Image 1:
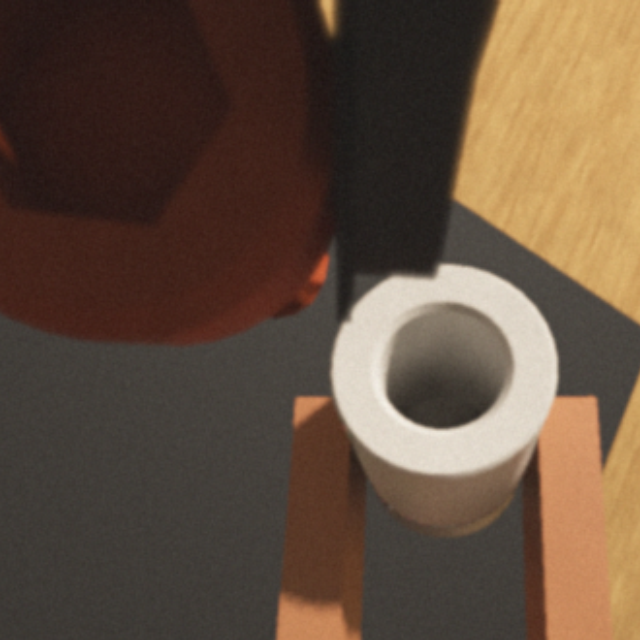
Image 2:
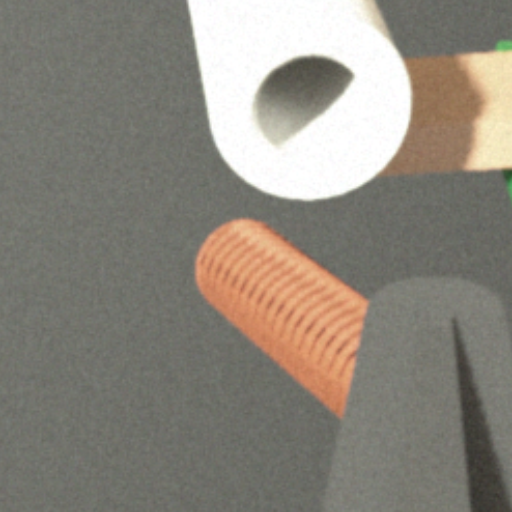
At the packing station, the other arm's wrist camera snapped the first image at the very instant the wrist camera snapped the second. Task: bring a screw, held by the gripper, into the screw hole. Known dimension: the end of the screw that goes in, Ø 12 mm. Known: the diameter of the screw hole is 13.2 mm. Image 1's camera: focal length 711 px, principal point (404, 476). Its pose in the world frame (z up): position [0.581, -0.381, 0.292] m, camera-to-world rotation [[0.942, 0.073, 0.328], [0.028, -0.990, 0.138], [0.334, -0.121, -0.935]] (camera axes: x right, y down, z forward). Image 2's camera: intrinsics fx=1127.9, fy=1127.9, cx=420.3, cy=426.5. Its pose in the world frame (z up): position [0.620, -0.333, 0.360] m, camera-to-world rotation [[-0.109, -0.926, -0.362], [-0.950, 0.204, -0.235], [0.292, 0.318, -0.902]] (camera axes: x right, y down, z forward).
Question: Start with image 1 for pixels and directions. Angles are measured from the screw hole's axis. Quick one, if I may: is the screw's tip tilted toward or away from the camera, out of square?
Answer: Away

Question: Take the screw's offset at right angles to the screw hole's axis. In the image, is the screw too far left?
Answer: Yes

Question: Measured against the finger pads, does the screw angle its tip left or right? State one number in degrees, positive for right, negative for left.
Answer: 0

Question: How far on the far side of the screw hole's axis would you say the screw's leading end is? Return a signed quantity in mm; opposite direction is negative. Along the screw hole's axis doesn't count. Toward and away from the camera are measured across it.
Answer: 15.4

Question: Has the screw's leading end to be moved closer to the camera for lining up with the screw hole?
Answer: Yes

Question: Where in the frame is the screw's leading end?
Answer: (271, 260)

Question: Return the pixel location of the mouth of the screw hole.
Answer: (442, 366)

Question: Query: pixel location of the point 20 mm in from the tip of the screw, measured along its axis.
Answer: (234, 225)

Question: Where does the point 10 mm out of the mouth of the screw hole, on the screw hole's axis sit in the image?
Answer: (441, 323)

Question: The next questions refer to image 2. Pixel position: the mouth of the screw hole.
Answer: (313, 112)

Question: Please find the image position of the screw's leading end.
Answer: (237, 263)

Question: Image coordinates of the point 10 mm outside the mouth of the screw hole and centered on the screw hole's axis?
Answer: (327, 156)

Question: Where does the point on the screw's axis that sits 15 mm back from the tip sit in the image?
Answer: (300, 313)

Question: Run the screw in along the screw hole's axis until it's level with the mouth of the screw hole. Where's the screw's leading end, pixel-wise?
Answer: (236, 252)

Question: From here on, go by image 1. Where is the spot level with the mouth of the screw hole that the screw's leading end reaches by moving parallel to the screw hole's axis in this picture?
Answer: (276, 272)

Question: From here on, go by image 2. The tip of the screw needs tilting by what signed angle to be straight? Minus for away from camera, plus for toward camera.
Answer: +4°

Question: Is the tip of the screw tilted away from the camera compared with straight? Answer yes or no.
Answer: yes
